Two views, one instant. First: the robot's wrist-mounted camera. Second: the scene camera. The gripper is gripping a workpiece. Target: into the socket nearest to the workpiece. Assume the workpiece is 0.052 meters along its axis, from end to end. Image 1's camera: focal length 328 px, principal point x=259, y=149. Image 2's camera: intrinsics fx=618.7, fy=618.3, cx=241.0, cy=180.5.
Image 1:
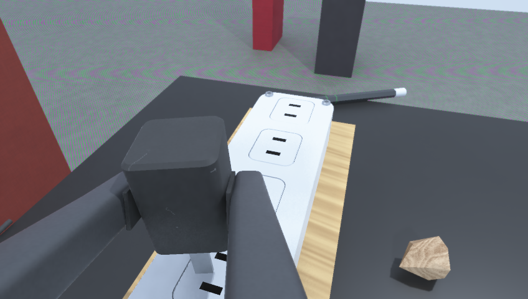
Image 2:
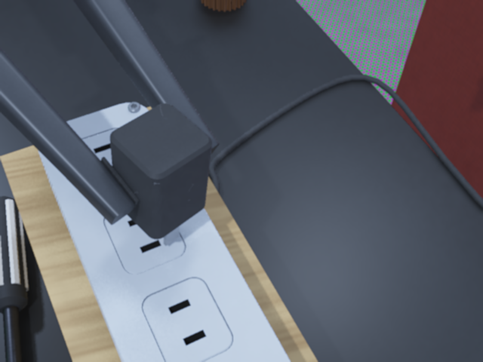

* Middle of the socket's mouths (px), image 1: x=218, y=272
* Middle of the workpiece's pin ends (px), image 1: x=207, y=256
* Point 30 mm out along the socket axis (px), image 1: x=211, y=216
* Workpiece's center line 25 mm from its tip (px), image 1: x=194, y=207
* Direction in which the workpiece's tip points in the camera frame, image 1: [0.07, 0.81, 0.58]
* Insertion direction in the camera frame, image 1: [0.00, 0.79, 0.61]
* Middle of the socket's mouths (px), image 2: x=144, y=233
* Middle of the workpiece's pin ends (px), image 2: x=160, y=229
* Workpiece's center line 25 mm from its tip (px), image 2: x=160, y=189
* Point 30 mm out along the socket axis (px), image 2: x=136, y=186
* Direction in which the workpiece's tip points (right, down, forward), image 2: [-0.11, 0.61, 0.78]
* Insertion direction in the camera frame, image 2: [-0.04, 0.59, 0.80]
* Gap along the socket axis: 3.0 mm
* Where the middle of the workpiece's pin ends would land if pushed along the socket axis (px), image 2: x=160, y=233
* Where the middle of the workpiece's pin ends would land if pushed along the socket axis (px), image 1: x=207, y=261
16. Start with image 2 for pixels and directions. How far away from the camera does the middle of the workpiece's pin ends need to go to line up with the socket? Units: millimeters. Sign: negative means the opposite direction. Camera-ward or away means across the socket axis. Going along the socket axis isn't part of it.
1.4
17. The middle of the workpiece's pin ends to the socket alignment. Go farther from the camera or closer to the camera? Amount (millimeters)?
1.4 mm farther
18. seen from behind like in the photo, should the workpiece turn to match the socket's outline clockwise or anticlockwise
clockwise
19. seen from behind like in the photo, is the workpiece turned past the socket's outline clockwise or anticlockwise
anticlockwise
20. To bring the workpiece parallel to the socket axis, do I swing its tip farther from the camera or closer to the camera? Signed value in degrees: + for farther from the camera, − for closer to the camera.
1
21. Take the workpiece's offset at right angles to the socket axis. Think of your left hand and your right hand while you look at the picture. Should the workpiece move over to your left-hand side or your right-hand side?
It should move over to the left-hand side.
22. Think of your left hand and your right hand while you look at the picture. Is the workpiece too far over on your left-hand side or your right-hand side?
It's too far over on the right-hand side.
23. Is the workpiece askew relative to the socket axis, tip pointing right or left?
Left
